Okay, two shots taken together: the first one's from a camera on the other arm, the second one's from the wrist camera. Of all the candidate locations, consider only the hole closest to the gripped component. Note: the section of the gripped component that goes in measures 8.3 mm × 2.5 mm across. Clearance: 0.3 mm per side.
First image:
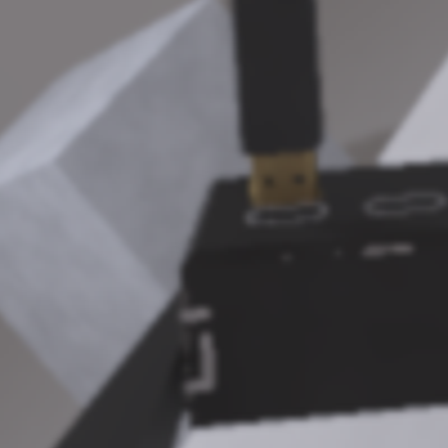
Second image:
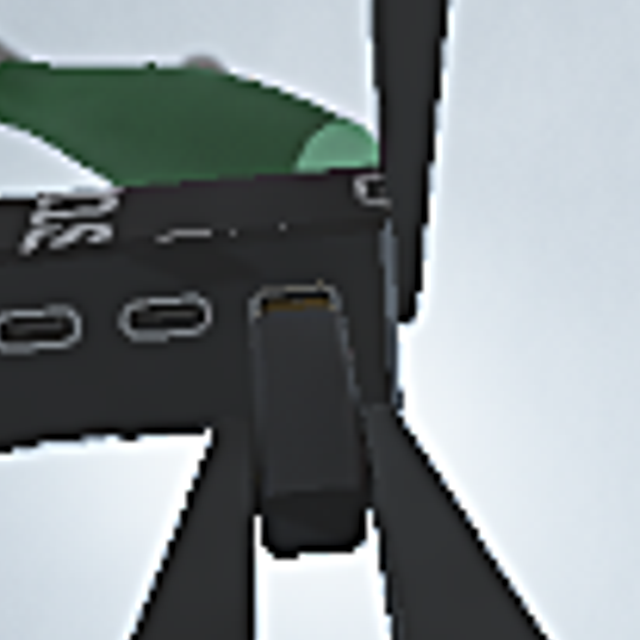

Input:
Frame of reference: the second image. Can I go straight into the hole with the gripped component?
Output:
Yes. It's lined up and straight, so slide it straight in.
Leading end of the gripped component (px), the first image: [286, 202]
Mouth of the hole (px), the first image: [286, 214]
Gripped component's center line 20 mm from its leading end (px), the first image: [276, 41]
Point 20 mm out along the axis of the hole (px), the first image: [277, 53]
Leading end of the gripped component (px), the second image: [295, 310]
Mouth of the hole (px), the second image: [294, 305]
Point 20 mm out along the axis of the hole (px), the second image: [302, 383]
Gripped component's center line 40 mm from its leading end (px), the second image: [312, 490]
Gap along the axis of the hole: 1.5 mm
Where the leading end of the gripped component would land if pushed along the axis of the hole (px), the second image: [294, 305]
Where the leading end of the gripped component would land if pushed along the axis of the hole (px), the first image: [286, 214]
